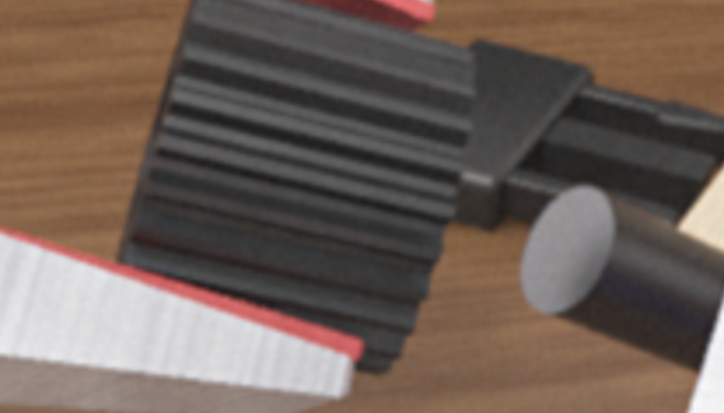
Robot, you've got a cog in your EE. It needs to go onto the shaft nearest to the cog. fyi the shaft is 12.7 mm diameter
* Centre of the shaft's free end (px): (566, 249)
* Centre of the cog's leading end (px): (422, 210)
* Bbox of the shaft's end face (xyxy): [522, 187, 613, 313]
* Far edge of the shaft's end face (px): (530, 234)
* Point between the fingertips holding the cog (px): (364, 193)
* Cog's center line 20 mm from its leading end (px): (191, 153)
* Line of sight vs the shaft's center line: 53°
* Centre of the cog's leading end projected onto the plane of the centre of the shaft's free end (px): (566, 271)
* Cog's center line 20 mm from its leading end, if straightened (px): (228, 127)
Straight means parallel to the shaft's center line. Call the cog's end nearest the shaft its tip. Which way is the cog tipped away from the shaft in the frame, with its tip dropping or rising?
rising
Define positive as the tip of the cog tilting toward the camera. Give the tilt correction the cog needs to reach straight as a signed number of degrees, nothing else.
-23
